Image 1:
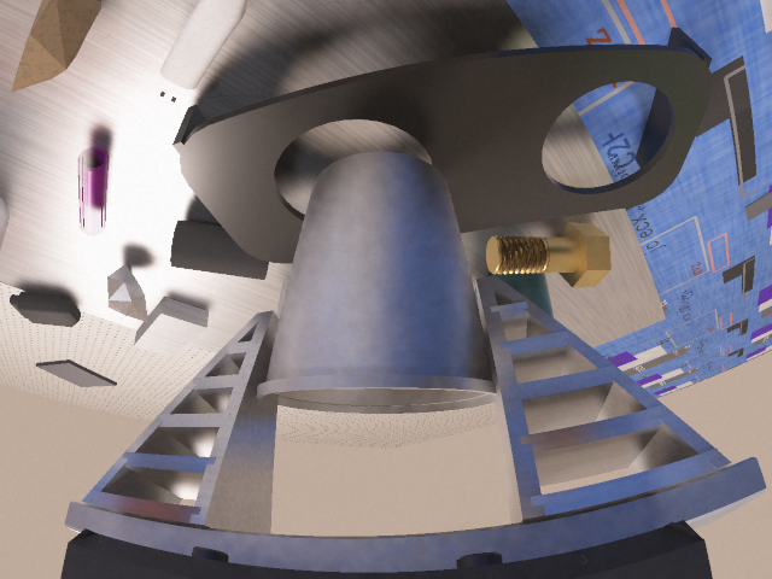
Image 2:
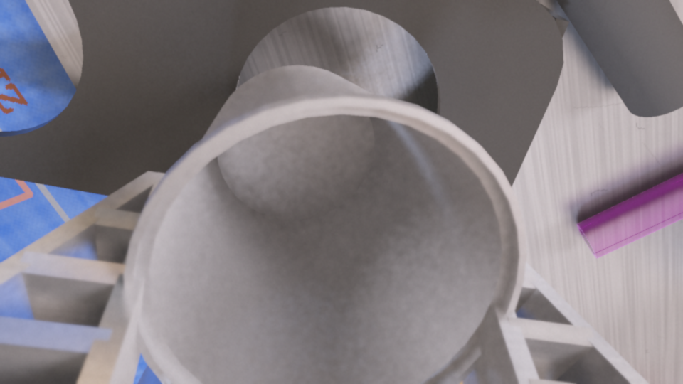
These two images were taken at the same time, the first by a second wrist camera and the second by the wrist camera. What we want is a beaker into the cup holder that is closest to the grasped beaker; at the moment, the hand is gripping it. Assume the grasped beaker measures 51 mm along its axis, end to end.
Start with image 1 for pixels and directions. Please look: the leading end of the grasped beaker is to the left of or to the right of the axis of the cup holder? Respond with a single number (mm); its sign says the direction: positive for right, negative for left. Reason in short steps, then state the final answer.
Leading end at [380, 195], cup holder at [354, 183]
Gap along the axis ≈ 11.3 mm
Pushed straight in, it lands at [377, 165]
Its miss has a component of 24.9 px right
Scale that way ≈ 3.67 px/mm
Offset = 24.9 / 3.67 = 6.8 mm
Answer: 6.8
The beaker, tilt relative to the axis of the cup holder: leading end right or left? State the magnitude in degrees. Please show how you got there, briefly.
Leading end at [380, 195]
50 mm back along its center line: [380, 401]
If it were straight, that would be at [399, 395]
The difference has a component of 19.0 px left
At about 5.06 px/mm, that's 19.0 / 5.06 = 3.8 mm
Its back end leans asin(3.8 / 50) = 4° that way, so its leading end points right
Answer: right, 4°
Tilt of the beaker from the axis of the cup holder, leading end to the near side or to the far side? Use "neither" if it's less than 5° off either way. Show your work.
If it were straight, the beaker would be seen about 48° from end-on
It's seen about 55° from end-on
Its back end leans 55 - 48 = 7° to the far side, so its leading end points to the near side
Answer: near side
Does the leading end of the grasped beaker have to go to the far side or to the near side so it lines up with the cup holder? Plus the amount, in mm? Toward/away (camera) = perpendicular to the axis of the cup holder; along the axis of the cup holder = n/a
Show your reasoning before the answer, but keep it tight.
Image 1: leading end at [380, 195], cup holder at [354, 183]
Image 2: leading end at [297, 148], cup holder at [338, 112]
Let g be the gap along the axis, d the offset away from image 1's camera, and s the offset to the right in image 1
s ≈ 6.8 mm
In image 1 it looks 3.4 mm out along the axis: 0.72 g + 0.7 d - 0.03 s = 3.4
In image 2 it looks 6.4 mm out along the axis: 0.38 g - 0.8 d - 0.46 s = 6.4
Solving: g = 11.3 mm, d = -6.5 mm
Answer: far side, 6.5 mm
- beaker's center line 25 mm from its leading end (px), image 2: [311, 202]
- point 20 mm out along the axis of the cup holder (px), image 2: [342, 153]
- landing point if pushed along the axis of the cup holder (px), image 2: [298, 125]
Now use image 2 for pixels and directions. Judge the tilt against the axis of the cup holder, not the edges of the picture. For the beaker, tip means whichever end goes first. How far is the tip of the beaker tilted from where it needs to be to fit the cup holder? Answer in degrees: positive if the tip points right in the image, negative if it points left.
-7°
